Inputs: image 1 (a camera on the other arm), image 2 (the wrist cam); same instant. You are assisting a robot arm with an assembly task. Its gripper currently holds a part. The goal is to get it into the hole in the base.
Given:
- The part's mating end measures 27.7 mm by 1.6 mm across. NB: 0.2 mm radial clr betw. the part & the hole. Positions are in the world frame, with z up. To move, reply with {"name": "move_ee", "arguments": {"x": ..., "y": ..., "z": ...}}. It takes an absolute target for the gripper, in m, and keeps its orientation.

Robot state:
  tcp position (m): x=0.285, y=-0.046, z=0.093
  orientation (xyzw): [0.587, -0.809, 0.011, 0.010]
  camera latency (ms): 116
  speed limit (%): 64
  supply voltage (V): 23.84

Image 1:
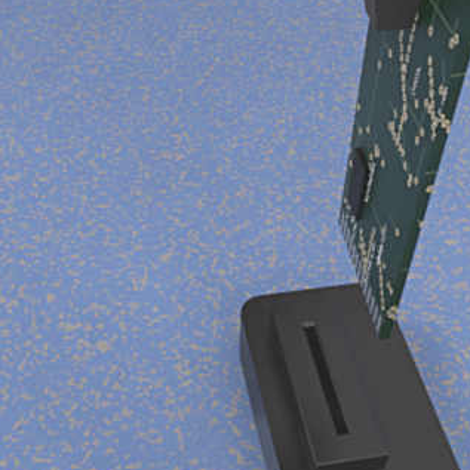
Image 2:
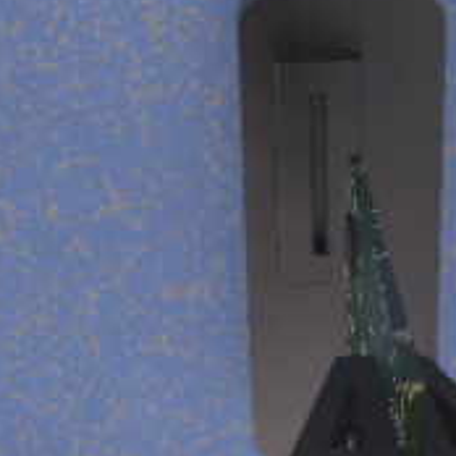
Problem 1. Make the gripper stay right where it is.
{"name": "move_ee", "arguments": {"x": 0.285, "y": -0.046, "z": 0.093}}
